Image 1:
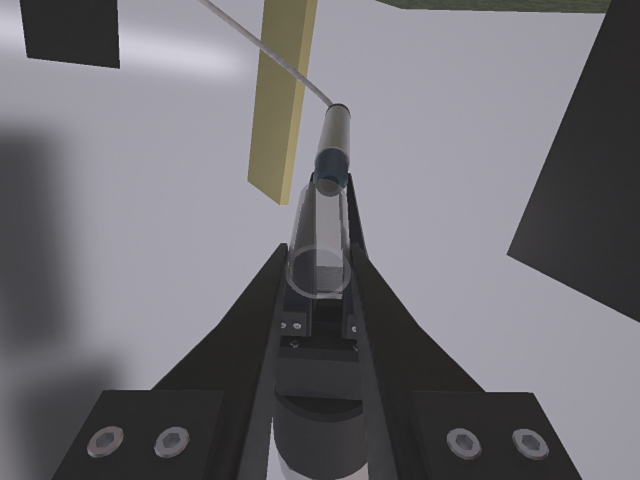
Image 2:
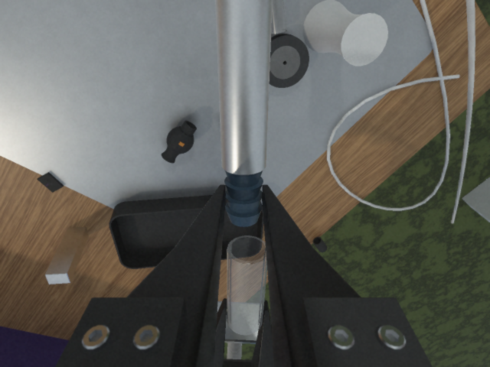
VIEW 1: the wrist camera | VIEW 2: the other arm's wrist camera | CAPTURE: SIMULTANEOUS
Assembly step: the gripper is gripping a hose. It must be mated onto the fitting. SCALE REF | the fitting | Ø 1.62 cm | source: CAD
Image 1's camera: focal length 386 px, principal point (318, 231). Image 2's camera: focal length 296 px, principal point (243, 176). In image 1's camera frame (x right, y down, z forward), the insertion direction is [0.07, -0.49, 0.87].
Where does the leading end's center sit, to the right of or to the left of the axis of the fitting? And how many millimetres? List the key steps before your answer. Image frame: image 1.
Leading end at (323, 201), fitting at (329, 183)
Gap along the axis ≈ 17.0 mm
Pushed straight on, it lands at (325, 185)
Its miss has a component of 4.3 px left
Scale that way ≈ 2.24 px/mm
Offset = 4.3 / 2.24 = 1.9 mm
=> 1.9 mm left
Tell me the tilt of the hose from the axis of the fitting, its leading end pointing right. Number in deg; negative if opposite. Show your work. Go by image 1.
Leading end at (323, 201)
30 mm back along its center line: (320, 238)
If it were straight, that would be at (317, 238)
The difference has a component of 2.7 px right
At about 2.93 px/mm, that's 2.7 / 2.93 = 0.9 mm
Its back end leans asin(0.9 / 30) = 2° that way, so its leading end points left
=> -2
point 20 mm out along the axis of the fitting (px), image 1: (327, 202)
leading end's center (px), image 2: (248, 248)
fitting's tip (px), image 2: (243, 218)
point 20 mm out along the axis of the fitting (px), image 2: (243, 252)
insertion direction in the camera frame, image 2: [0.00, -0.88, -0.47]
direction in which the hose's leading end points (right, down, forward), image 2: [0.03, -0.89, -0.46]
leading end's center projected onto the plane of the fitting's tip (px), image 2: (248, 219)
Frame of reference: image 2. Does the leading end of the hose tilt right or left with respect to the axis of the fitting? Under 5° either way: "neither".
neither
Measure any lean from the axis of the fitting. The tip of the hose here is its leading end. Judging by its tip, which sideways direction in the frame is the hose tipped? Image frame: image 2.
Right
